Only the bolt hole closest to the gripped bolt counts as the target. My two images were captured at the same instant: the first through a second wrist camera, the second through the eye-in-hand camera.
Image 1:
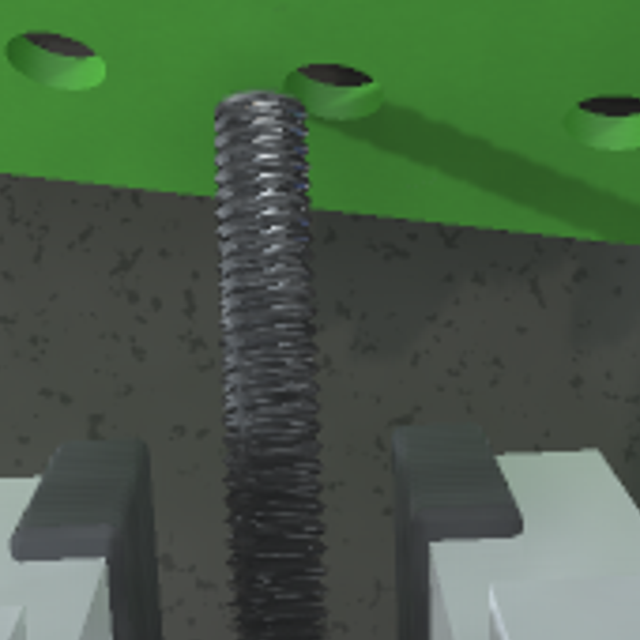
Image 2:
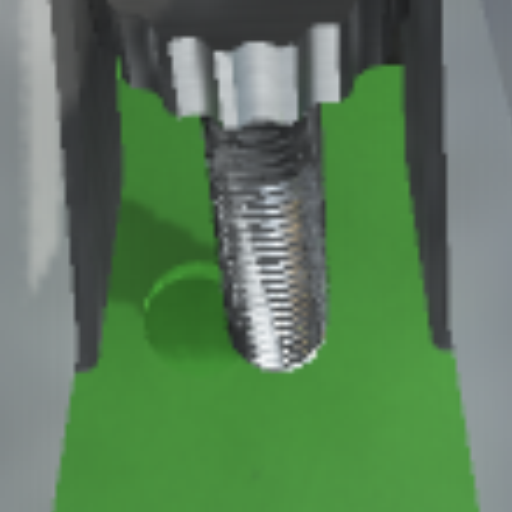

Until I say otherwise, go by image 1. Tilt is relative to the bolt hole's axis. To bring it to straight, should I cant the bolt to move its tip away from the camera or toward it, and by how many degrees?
Tip away from the camera, 5°
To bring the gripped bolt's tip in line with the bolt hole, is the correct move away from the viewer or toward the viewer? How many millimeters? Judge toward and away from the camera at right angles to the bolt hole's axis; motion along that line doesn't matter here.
Away, 0.6 mm
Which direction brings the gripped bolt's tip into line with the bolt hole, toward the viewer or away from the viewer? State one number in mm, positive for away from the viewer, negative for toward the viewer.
+0.6
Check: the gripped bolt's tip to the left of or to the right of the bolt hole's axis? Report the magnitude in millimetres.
Left, 4.4 mm
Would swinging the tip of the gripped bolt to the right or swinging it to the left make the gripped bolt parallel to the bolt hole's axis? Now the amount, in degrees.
Right, 10 degrees
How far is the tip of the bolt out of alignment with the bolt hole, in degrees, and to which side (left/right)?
10 degrees, left
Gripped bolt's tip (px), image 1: (260, 107)
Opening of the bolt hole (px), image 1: (333, 92)
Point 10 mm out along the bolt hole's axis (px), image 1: (313, 231)
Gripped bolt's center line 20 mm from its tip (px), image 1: (271, 420)
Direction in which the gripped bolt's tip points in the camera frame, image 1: [-0.05, -0.95, 0.29]
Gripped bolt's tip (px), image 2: (278, 323)
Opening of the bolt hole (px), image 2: (199, 317)
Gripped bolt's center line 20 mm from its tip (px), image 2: (264, 150)
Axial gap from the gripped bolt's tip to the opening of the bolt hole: 2.3 mm
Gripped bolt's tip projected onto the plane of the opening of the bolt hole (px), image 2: (272, 335)
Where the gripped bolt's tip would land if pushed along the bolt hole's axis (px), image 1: (265, 76)
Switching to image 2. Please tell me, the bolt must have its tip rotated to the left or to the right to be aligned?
To the left.
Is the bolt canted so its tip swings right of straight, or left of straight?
Right
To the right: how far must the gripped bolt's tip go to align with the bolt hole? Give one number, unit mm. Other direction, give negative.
-4.4
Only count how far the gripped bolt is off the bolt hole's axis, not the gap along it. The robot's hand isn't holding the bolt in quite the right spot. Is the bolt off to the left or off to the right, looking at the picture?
It's off to the right.
